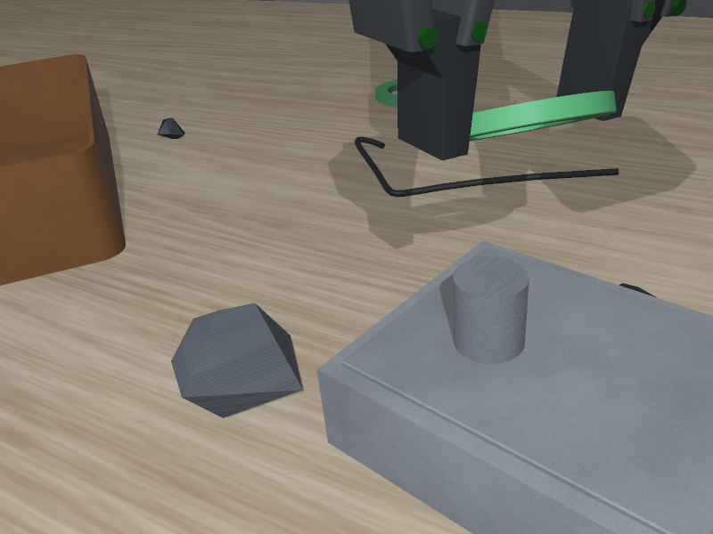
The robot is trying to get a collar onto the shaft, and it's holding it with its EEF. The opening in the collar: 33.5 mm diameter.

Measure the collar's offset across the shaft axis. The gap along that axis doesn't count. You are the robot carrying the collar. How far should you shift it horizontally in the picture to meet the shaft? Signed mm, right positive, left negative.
-6.3 mm
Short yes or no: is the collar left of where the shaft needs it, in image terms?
No
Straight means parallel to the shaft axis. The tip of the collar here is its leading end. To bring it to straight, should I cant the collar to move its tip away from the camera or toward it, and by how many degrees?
Tip away from the camera, 24°
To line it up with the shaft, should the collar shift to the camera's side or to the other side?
the camera's side
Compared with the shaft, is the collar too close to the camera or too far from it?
Too far
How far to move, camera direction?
5.3 mm toward the camera.
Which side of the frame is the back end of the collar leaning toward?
Left
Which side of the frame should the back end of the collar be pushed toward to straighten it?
Right
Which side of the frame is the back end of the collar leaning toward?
Left
